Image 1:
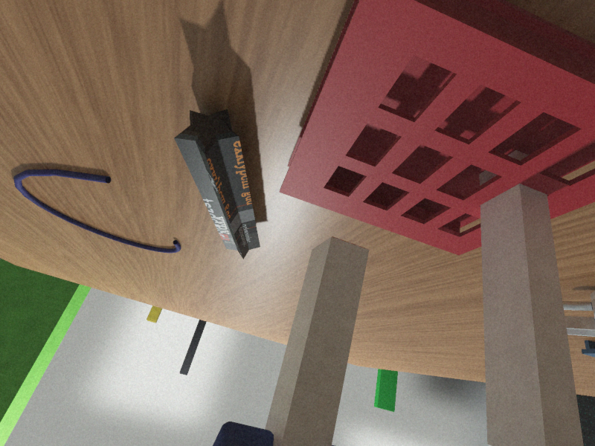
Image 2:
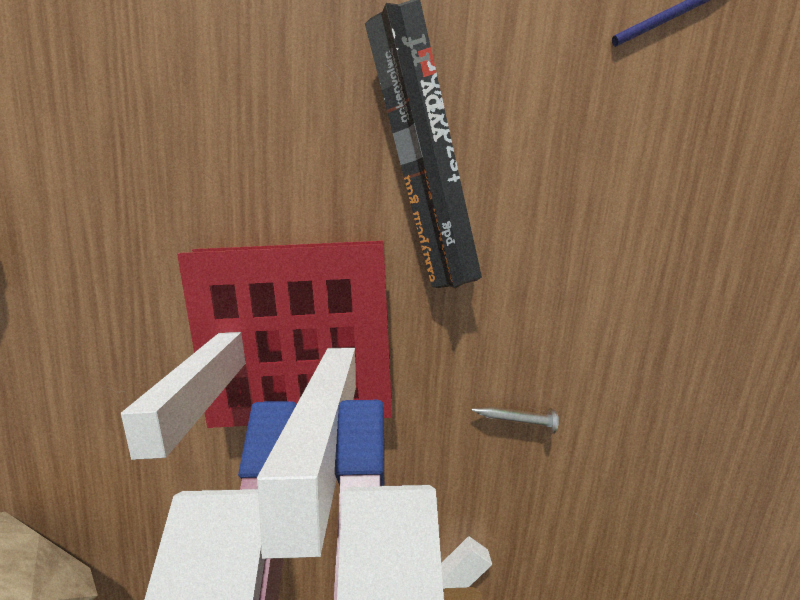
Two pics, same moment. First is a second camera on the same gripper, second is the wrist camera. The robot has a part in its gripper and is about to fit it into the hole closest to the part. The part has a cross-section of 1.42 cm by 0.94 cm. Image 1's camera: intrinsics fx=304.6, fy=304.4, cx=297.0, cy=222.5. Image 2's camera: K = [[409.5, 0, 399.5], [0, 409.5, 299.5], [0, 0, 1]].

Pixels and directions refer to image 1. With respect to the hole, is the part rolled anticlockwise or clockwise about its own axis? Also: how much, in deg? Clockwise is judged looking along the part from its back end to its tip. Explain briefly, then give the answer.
Across its tip, its midline runs from (321, 242) to (355, 254)
Matched to the hole, that would run from (320, 242) to (356, 254)
So it's rolled about 2° clockwise
=> clockwise, 2 deg
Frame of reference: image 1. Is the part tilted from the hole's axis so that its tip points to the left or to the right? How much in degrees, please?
right, 2 deg
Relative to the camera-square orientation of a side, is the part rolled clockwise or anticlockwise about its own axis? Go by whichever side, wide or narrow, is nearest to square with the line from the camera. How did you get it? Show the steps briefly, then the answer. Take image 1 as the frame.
Across its tip, its midline runs from (321, 242) to (355, 254)
Square to the camera, that would run from (320, 244) to (357, 253)
So it's rolled about 19° clockwise
=> clockwise
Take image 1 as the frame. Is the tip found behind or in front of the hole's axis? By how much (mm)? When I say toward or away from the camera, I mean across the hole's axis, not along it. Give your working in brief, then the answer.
Image 1: tip at (338, 248), hole at (371, 146)
Image 2: tip at (341, 367), hole at (343, 343)
Let g be the gap along the axis, d the offset away from image 1's camera, and s the offset to the right in image 1
s ≈ -3.6 mm
In image 1 it looks 24.9 mm out along the axis: 0.74 g + 0.67 d + 0.02 s = 24.9
In image 2 it looks 8.2 mm out along the axis: 0.35 g - 0.73 d + 0.58 s = 8.2
Solving: g = 32.4 mm, d = 1.5 mm
=> behind, 1.5 mm
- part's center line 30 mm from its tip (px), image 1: (308, 379)
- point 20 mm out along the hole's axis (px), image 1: (361, 205)
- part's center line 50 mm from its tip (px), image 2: (318, 434)
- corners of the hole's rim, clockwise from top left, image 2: (329, 327), (353, 326), (356, 359), (332, 360)
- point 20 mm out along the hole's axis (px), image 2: (337, 361)
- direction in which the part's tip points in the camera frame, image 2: [-0.03, -0.14, 0.99]
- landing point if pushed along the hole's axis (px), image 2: (349, 337)
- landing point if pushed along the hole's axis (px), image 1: (358, 148)
